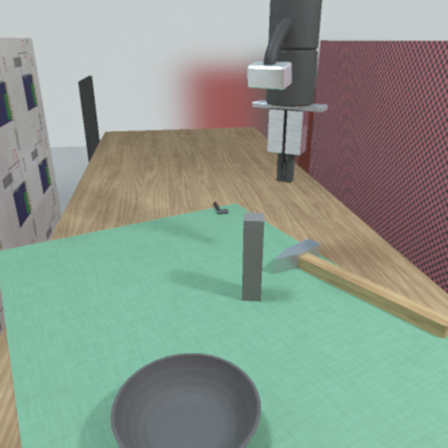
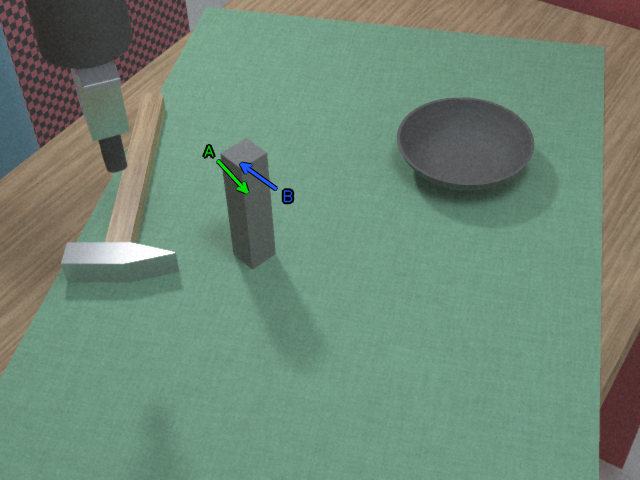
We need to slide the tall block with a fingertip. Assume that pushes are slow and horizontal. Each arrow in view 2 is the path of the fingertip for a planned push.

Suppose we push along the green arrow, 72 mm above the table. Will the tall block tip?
Yes.
